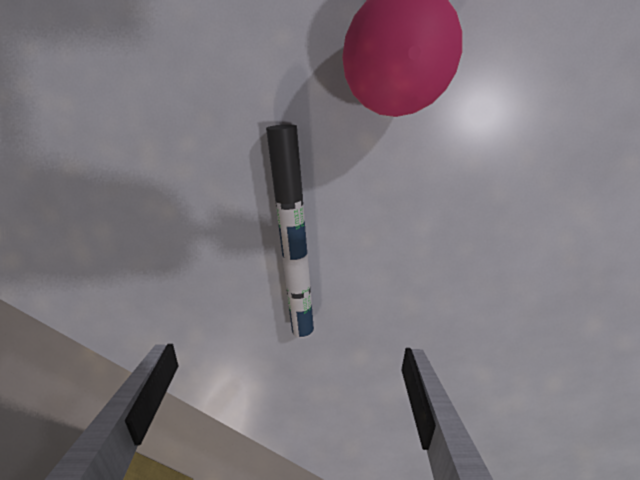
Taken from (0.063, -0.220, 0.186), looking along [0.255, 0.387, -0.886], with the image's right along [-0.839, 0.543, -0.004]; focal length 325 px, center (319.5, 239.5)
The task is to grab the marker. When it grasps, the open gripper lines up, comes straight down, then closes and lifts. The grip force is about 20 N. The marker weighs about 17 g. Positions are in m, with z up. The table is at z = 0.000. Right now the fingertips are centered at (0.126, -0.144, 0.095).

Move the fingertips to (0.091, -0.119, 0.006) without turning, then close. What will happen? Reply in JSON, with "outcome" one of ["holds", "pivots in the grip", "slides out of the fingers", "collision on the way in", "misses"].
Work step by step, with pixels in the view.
Open fingertips: (300, 247) and (439, 250)
Their height above the table: 0.006 m
Way in: a finger hits the marker at (294, 262).
Answer: {"outcome": "collision on the way in"}

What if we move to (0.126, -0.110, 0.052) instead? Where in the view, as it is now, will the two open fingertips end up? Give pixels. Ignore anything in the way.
(252, 330) and (412, 333)

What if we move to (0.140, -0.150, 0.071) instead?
(164, 316) and (357, 320)

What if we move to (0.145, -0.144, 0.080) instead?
(159, 344) and (357, 348)

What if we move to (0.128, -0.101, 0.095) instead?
(243, 414) and (442, 417)

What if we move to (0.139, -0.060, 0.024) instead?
(289, 355) and (416, 357)

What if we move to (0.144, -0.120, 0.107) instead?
(175, 430) and (396, 434)

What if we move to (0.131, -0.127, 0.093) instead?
(198, 379) and (409, 383)
